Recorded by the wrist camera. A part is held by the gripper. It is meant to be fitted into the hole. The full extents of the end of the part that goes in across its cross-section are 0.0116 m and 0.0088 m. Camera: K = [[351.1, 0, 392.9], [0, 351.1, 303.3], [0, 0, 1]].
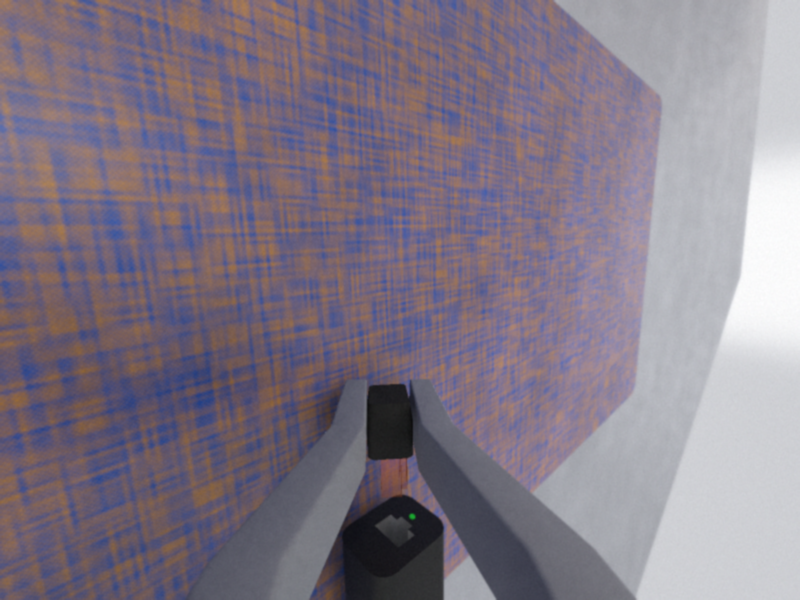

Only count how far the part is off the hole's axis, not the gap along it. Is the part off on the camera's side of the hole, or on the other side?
the other side
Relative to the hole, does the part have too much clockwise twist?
Yes.
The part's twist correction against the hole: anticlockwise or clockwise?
The twist correction is anticlockwise.
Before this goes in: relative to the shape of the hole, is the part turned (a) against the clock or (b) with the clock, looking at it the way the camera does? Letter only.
b
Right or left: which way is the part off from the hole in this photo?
It's off to the left.
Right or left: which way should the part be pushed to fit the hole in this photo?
It should be pushed to the right.
